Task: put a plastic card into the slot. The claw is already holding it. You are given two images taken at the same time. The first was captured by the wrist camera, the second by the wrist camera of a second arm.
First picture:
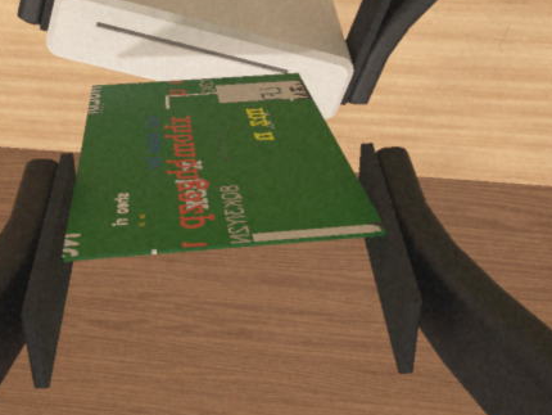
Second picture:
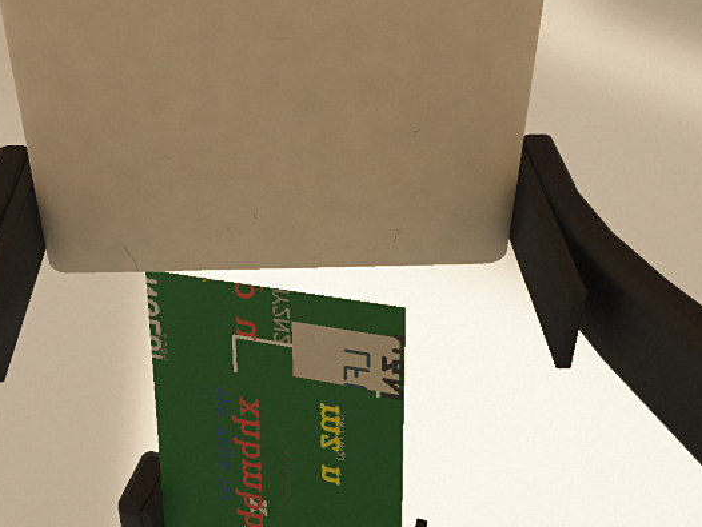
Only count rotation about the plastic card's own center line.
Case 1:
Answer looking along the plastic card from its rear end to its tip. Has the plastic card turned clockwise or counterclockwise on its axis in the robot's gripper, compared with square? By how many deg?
0°
